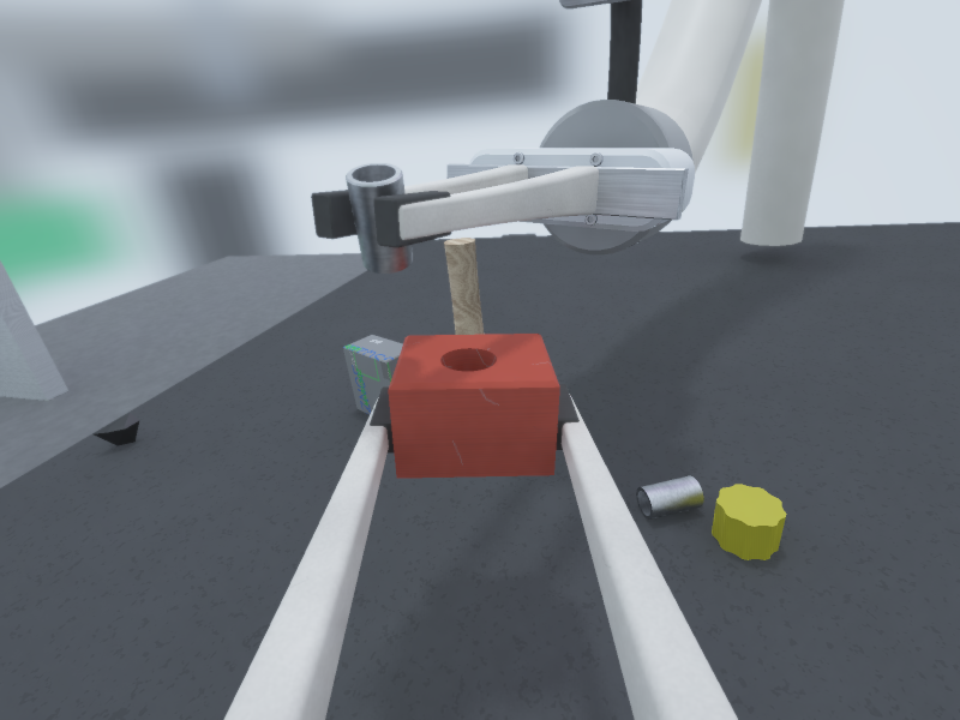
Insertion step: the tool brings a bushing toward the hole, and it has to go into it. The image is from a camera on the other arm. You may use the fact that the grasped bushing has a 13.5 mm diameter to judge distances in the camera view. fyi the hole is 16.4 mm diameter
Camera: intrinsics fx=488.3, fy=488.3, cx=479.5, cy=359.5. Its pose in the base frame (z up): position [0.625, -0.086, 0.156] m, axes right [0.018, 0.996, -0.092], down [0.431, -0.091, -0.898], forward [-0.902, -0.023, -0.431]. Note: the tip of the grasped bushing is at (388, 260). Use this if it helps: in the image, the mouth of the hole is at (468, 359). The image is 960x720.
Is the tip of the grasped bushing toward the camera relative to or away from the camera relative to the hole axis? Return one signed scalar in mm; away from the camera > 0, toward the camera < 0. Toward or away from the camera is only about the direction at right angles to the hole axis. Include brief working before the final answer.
Tip at (388, 260), hole at (468, 359)
Gap along the axis ≈ 28.5 mm
Pushed straight in, it lands at (396, 356)
Its miss has a component of 6.5 px away from the camera
Scale that way ≈ 1.38 px/mm
Offset = 6.5 / 1.38 = 4.7 mm
So: 4.7
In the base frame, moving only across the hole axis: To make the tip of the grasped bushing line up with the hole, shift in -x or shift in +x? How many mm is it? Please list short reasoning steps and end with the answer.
Move right ≈ 20.9 mm, along [-0.09, 0.99, -0.09]
Move away from the camera ≈ -4.7 mm, along [-1.00, -0.09, -0.02]
x: 20.9 × -0.09 + -4.7 × -1.0 = 2.8 mm
So: +x, 2.8 mm
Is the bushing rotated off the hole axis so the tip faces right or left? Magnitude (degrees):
right, 2°
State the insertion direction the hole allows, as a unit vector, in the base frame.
[0.02, -0.08, -1.00]
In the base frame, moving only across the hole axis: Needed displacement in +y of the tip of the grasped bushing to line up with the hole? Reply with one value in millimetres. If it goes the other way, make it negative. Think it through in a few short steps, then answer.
Move right ≈ 20.9 mm, along [-0.09, 0.99, -0.09]
Move away from the camera ≈ -4.7 mm, along [-1.00, -0.09, -0.02]
y: 20.9 × 0.99 + -4.7 × -0.09 = 21.1 mm
So: 21.1
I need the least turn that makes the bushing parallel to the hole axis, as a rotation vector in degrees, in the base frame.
[-1, -19, 2]
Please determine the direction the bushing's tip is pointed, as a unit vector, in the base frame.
[-0.30, -0.07, -0.95]
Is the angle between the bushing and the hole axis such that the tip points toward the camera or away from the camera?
away
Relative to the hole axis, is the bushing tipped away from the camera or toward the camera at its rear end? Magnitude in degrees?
toward, 19°
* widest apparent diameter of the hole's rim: 56 px
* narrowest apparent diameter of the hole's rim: 23 px
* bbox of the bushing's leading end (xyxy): [362, 247, 413, 273]
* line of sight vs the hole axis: 66°
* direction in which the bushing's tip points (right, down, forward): [0.01, 0.73, 0.68]
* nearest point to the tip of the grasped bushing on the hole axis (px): (466, 261)
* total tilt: 19°
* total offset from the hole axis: 21.4 mm
